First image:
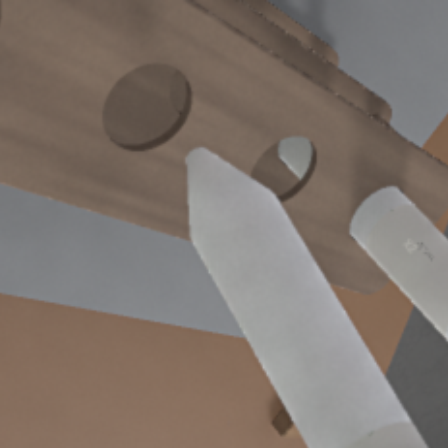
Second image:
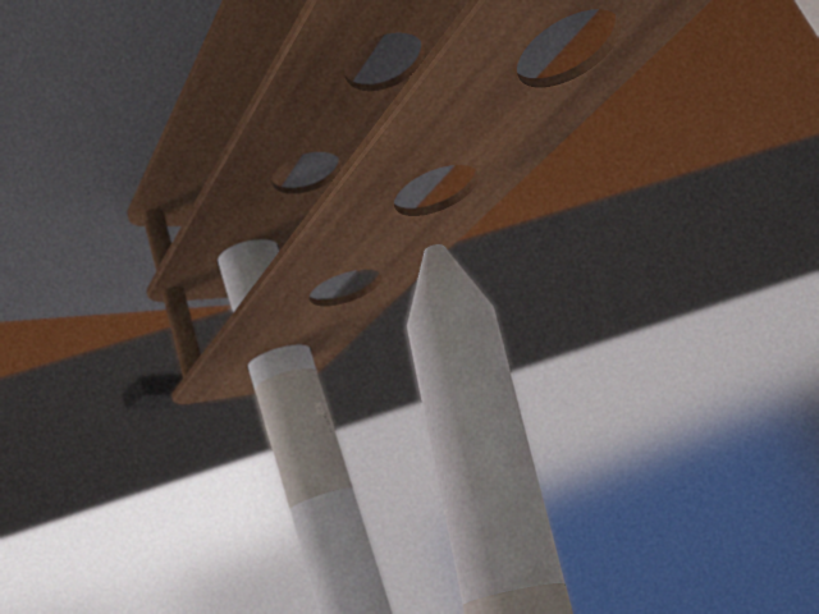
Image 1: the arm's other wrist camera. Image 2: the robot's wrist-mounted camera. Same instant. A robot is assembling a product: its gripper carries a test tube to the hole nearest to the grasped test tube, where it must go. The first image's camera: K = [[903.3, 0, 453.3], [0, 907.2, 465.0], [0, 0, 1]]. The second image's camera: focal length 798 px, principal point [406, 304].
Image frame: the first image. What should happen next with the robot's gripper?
Tilt the test tube's back end 9° right and 3° toward the camera, pivoting on its tip. Move the test tube 0.001 m left and 0.004 m toward the camera. Then slide it straight in.
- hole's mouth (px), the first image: [148, 108]
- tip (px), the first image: [197, 156]
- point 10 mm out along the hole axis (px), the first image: [186, 152]
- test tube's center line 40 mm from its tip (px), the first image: [328, 380]
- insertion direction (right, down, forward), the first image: [-0.63, -0.72, 0.30]
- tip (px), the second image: [434, 250]
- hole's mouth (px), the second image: [436, 191]
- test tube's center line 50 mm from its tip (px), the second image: [511, 582]
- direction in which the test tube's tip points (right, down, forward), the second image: [-0.18, -0.88, 0.43]
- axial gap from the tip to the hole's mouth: 0.008 m
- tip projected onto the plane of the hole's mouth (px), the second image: [418, 207]
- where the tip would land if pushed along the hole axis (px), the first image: [168, 123]
